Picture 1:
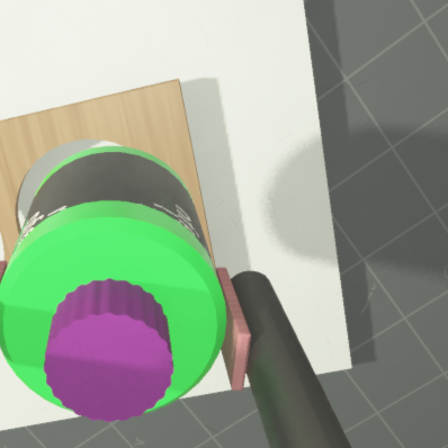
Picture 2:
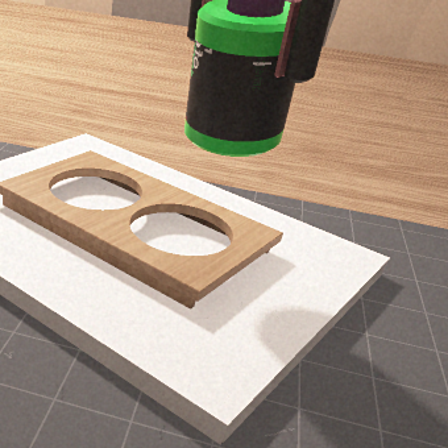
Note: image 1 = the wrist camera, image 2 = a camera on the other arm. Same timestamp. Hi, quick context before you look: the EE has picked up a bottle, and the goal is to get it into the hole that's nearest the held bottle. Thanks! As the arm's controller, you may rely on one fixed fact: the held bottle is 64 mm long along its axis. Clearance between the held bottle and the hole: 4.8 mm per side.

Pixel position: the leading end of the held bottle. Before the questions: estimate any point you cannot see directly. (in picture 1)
(112, 224)
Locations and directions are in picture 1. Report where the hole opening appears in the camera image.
(91, 216)
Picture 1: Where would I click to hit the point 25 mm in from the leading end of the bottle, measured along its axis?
(111, 266)
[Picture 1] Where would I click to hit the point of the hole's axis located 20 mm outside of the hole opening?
(86, 232)
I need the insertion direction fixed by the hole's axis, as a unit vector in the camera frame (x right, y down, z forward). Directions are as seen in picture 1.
[0.05, -0.29, 0.95]
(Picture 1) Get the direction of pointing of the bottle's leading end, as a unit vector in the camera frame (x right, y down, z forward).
[0.02, -0.39, 0.92]
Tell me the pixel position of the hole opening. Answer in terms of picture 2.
(181, 227)
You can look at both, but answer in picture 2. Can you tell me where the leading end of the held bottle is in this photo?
(231, 136)
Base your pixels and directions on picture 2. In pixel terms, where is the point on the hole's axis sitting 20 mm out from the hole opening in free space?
(188, 191)
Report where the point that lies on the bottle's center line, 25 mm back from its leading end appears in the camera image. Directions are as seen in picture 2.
(241, 80)
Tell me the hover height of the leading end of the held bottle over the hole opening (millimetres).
49 mm
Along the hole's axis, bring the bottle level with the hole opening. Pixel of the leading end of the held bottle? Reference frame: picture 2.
(209, 230)
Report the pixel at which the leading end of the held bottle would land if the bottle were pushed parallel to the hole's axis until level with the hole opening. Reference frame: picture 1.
(117, 184)
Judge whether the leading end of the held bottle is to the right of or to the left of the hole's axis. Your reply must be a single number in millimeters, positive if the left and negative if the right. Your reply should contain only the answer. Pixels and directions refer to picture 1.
-9
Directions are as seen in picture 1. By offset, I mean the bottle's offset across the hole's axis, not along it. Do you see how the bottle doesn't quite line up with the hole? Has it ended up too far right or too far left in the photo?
It's ended up too far right.
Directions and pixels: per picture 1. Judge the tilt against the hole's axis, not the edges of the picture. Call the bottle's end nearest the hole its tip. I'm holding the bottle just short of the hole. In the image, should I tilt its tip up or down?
Down
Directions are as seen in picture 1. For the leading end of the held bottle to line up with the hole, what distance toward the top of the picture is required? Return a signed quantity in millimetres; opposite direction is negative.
-11
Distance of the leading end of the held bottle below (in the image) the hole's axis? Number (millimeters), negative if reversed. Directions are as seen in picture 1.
-11
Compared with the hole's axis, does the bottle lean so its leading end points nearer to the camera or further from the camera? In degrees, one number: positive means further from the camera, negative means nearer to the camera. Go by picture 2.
5
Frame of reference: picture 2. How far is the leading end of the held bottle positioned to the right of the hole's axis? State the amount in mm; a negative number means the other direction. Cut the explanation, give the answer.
14
